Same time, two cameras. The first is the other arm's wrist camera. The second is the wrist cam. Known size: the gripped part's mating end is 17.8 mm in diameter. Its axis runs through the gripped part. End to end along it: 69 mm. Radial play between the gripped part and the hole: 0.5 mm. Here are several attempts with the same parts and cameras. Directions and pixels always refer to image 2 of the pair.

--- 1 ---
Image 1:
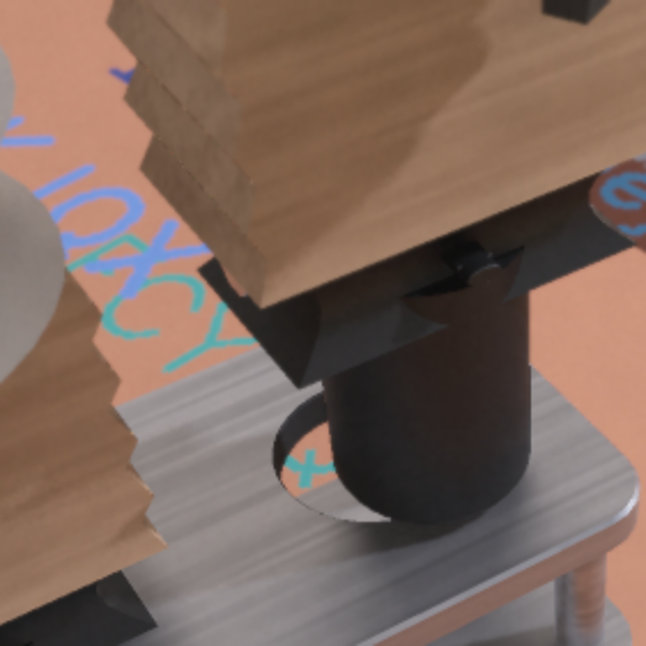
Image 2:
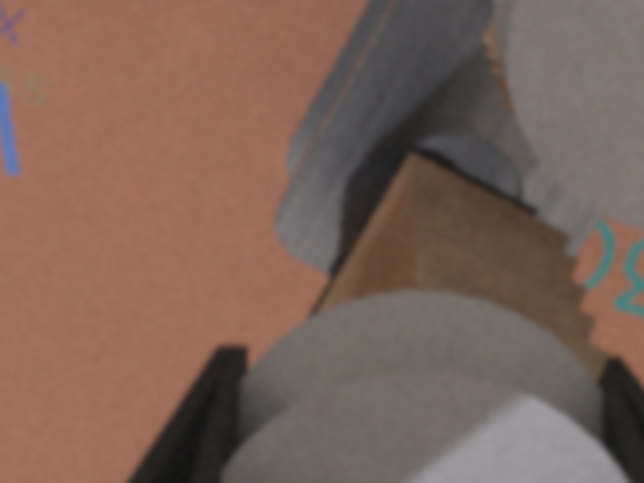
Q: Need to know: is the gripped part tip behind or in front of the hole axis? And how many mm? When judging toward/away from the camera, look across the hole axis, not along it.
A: 0.7 mm in front
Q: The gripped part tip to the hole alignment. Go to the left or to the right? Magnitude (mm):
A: 6.0 mm right
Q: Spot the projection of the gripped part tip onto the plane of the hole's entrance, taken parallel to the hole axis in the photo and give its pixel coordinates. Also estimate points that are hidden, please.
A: (407, 199)

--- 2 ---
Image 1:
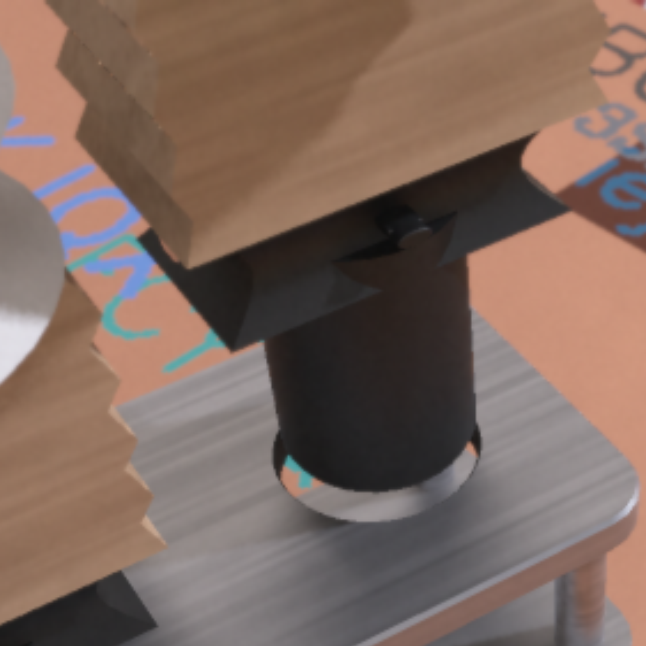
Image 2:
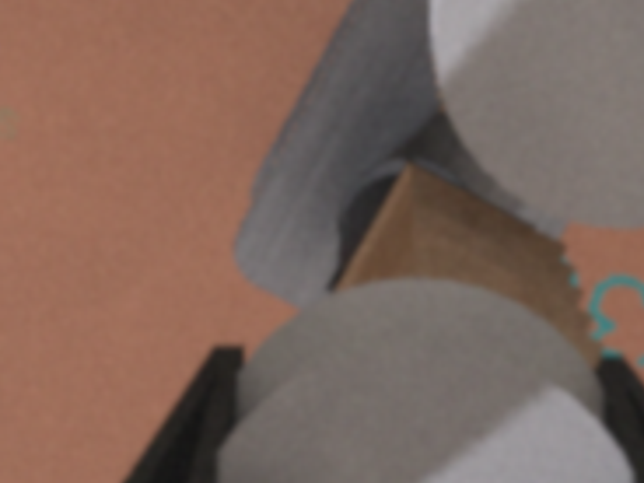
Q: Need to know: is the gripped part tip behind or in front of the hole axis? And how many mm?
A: 0.2 mm behind
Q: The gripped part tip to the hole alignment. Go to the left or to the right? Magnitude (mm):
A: 0.4 mm right
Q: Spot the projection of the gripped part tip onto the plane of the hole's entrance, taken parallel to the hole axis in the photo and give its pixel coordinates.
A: (405, 226)

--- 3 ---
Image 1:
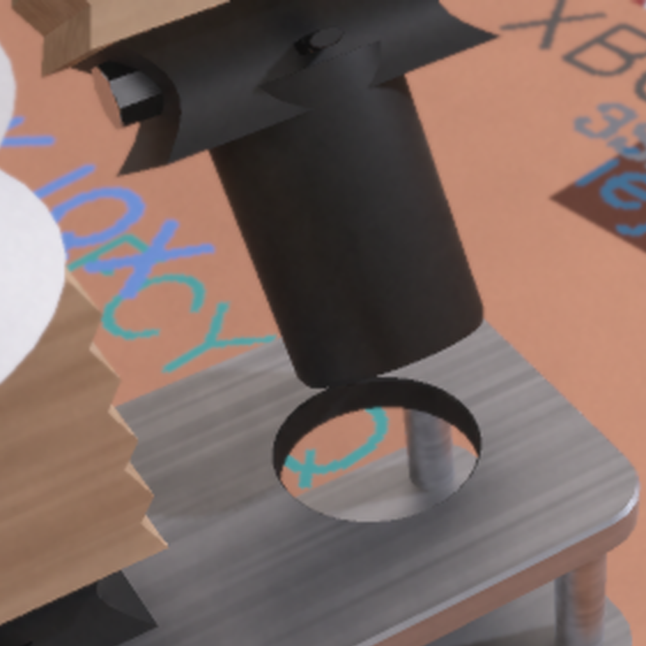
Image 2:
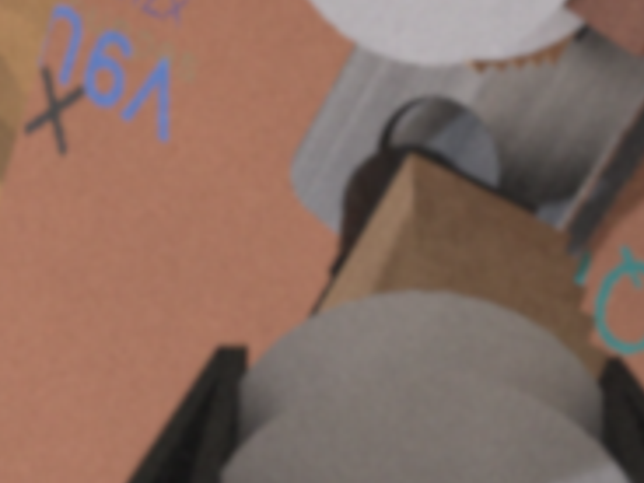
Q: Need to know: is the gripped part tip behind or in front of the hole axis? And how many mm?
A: 1.6 mm behind
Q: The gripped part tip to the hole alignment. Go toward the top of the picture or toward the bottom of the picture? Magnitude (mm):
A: 3.9 mm up
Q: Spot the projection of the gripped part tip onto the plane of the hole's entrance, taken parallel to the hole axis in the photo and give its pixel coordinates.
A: (433, 195)

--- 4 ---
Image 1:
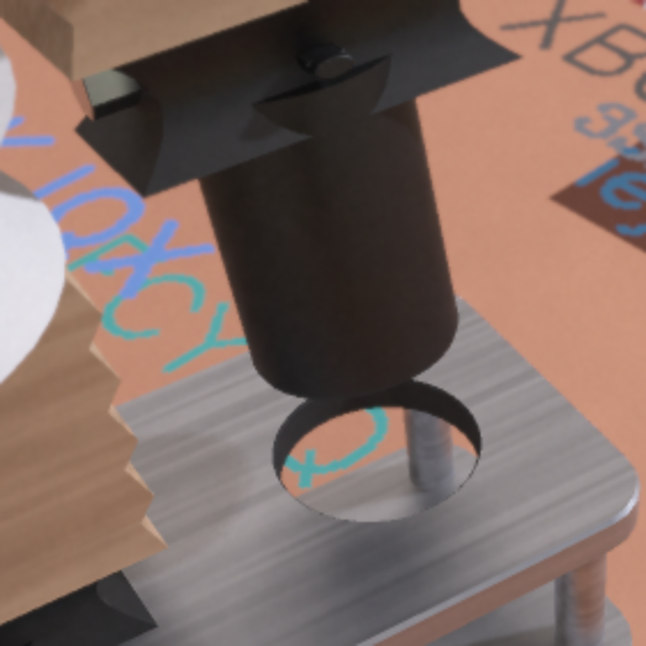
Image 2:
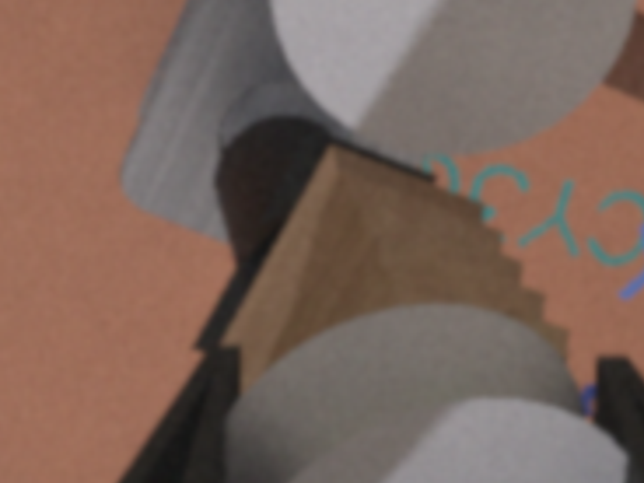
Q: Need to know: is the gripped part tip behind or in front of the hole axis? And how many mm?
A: 1.7 mm in front
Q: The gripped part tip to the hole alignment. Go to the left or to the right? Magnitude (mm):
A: 0.7 mm right
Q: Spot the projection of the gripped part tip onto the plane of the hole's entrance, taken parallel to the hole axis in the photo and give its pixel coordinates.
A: (280, 132)

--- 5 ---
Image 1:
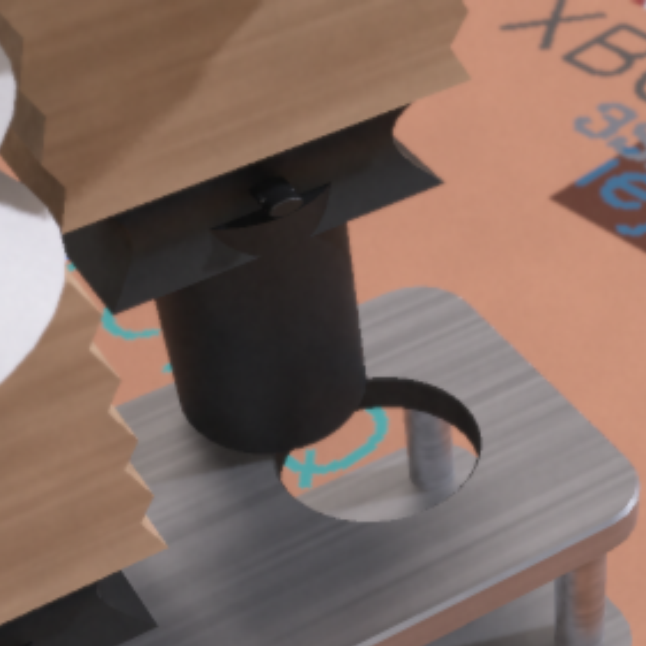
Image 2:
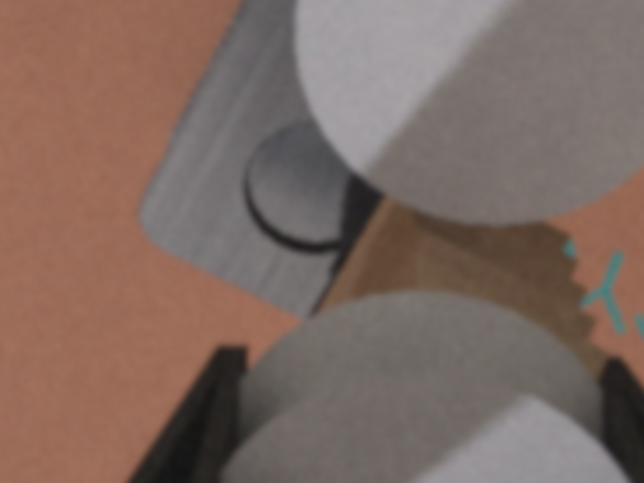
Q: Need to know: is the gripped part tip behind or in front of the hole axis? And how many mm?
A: 1.2 mm behind
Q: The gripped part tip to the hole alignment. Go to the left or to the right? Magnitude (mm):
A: 12.6 mm left
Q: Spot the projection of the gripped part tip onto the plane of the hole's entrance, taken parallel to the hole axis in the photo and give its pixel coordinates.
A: (407, 202)

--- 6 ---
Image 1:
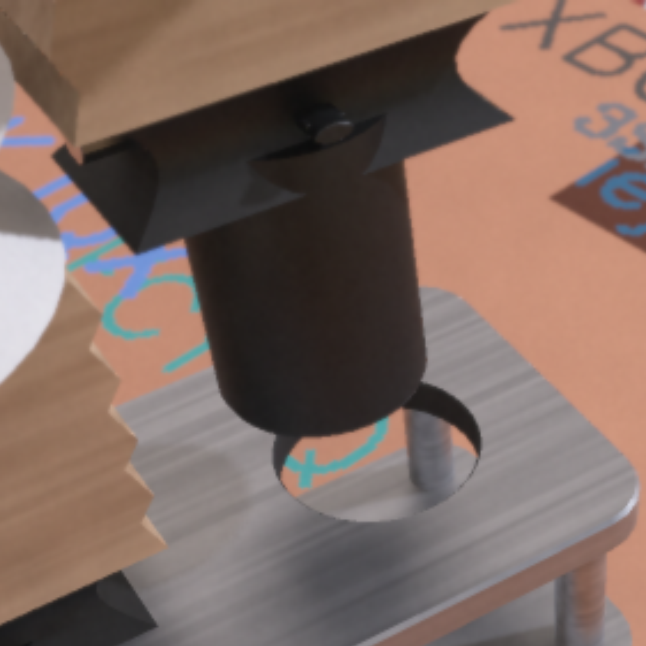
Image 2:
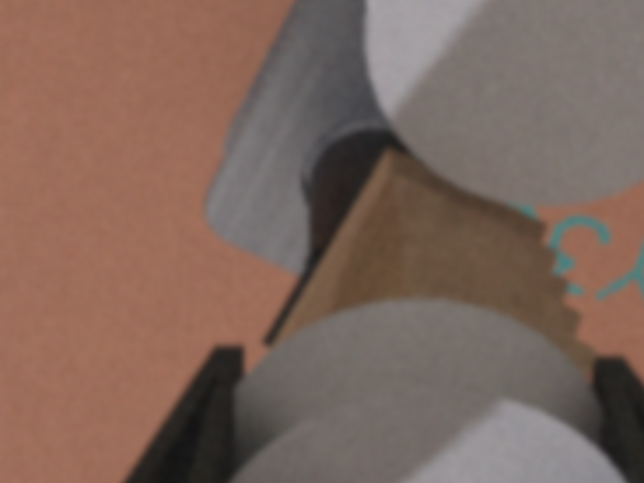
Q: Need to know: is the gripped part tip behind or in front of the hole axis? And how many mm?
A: 4.7 mm in front
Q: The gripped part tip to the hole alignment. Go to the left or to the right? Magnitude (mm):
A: 0.9 mm left
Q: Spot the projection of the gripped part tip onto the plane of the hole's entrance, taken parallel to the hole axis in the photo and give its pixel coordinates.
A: (375, 152)
